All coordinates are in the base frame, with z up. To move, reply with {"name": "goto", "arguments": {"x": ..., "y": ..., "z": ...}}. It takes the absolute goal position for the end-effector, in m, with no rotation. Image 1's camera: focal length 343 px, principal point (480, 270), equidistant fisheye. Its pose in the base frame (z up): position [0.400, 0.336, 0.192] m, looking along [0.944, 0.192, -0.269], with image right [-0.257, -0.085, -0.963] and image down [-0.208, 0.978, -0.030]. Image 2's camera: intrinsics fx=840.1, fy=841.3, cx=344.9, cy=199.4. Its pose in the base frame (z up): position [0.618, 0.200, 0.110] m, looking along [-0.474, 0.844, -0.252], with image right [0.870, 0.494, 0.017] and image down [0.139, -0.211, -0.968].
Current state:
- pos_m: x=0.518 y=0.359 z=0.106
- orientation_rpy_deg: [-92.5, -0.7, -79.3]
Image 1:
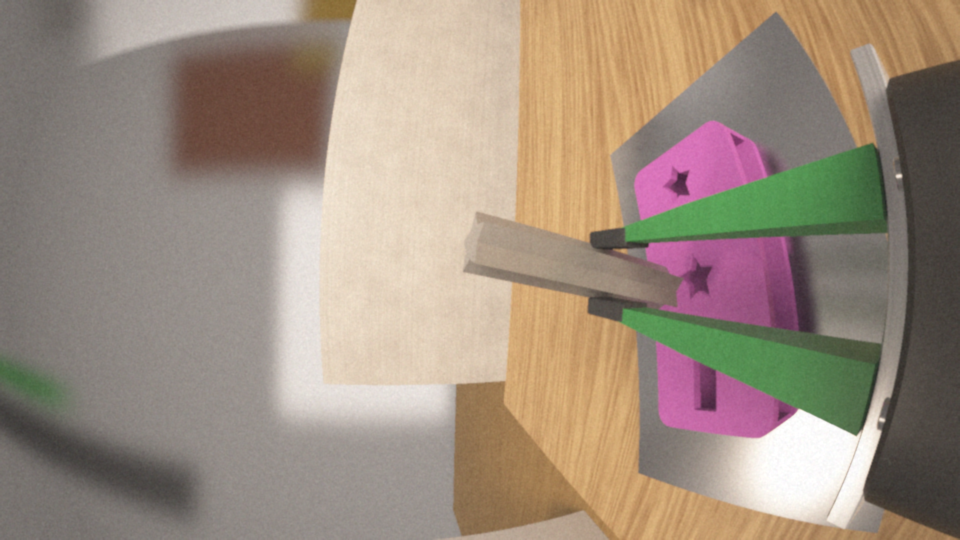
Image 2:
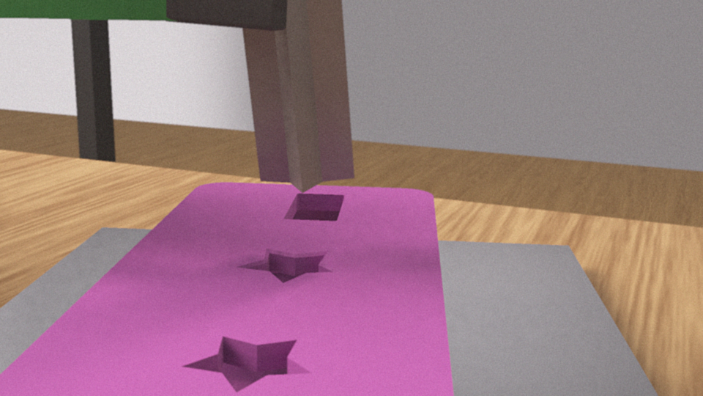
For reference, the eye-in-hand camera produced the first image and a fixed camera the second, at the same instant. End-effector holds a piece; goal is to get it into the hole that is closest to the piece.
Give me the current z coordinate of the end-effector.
0.106 m
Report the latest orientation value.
[-92.5, -0.7, -79.3]
